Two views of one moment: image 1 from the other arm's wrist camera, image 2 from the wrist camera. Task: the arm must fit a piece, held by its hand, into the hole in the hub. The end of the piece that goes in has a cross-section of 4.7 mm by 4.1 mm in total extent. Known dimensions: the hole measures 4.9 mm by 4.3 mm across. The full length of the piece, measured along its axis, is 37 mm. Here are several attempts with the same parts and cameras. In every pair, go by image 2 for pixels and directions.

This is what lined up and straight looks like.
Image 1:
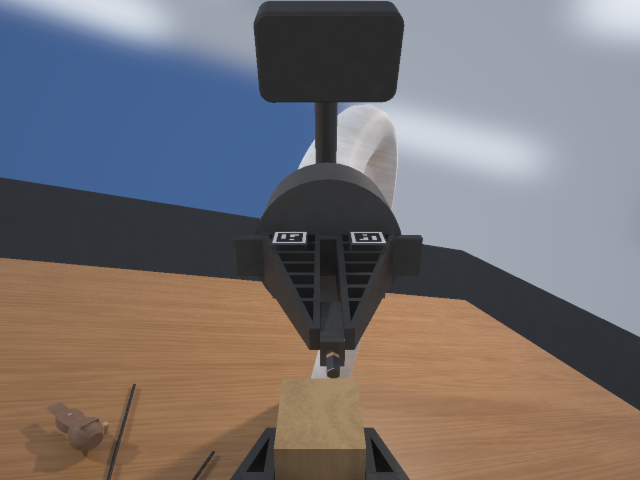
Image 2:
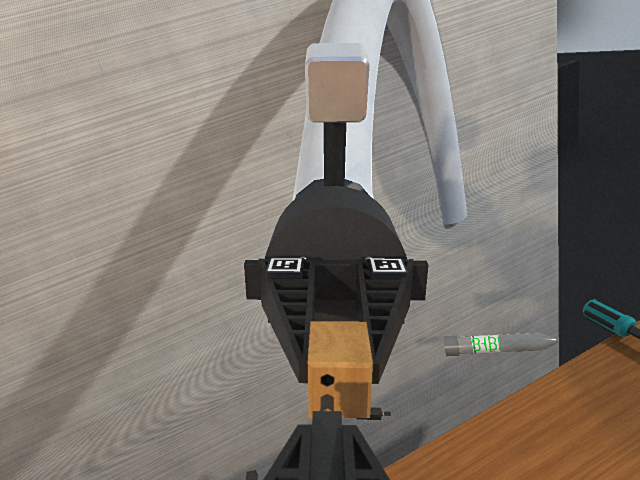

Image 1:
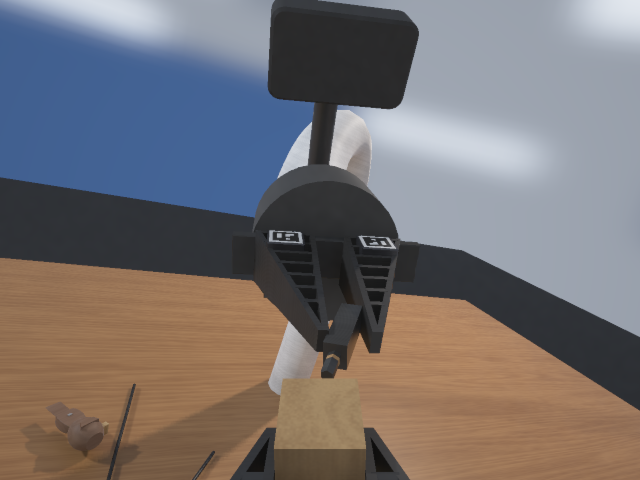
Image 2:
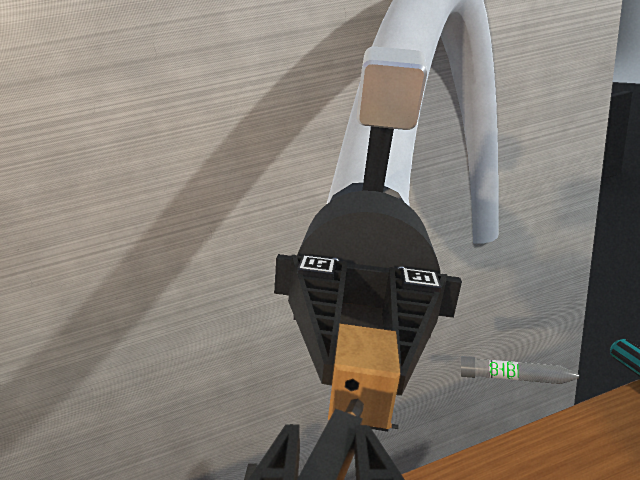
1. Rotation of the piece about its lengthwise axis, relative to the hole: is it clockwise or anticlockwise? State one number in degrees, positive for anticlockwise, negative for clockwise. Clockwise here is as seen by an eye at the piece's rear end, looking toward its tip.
0
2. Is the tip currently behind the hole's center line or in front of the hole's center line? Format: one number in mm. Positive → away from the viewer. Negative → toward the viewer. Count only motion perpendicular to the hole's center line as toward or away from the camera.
0.3
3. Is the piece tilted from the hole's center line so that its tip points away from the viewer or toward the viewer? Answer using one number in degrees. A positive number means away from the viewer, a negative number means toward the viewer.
2
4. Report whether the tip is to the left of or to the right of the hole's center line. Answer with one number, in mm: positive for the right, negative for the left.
2.0
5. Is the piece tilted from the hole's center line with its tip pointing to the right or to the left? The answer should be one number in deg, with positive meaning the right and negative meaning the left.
16
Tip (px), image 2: [357, 404]
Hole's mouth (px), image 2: [351, 385]
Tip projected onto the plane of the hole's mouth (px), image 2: [358, 386]

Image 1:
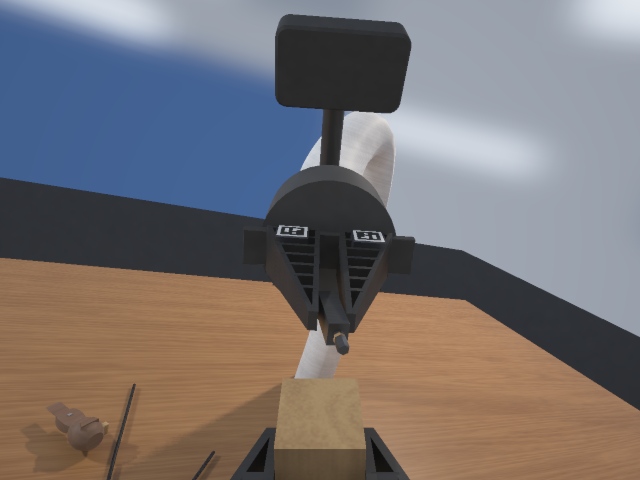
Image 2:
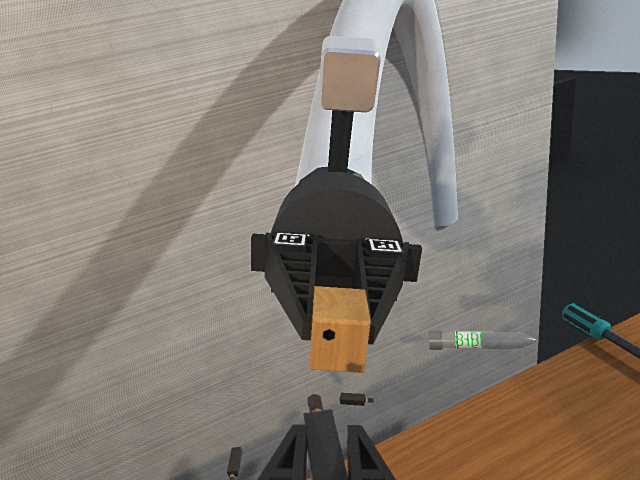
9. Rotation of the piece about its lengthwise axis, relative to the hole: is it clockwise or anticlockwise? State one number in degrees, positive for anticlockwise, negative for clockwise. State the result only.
7
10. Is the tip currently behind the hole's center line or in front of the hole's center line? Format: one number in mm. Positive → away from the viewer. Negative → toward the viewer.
4.6
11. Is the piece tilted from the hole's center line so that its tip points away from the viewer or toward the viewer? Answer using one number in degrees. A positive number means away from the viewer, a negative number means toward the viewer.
-1
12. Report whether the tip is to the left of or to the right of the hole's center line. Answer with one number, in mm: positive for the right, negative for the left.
-4.5
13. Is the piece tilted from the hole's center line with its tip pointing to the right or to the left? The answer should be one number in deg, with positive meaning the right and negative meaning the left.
-9
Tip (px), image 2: [313, 398]
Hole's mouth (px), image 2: [328, 335]
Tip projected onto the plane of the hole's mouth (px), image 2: [316, 345]

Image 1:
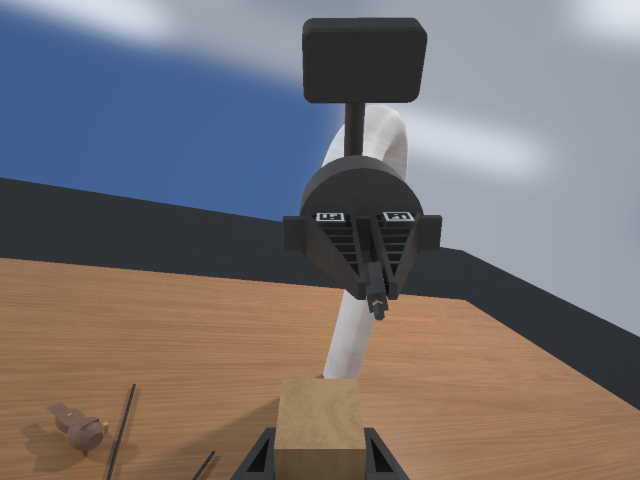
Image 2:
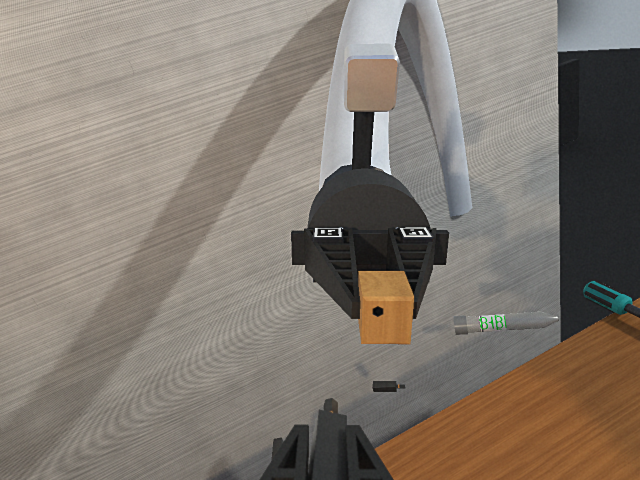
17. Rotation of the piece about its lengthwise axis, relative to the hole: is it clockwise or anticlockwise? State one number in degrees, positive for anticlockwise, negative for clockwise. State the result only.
-12
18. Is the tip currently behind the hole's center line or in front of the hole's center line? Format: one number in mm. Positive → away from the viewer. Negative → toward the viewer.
1.4
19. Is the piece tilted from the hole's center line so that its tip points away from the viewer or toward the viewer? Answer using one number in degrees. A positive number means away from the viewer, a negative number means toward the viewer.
5
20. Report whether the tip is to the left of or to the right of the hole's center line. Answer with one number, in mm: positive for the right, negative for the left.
-19.8
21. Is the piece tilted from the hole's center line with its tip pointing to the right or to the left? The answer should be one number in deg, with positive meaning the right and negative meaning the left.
2
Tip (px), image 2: [330, 403]
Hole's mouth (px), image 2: [377, 311]
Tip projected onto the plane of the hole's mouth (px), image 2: [330, 319]
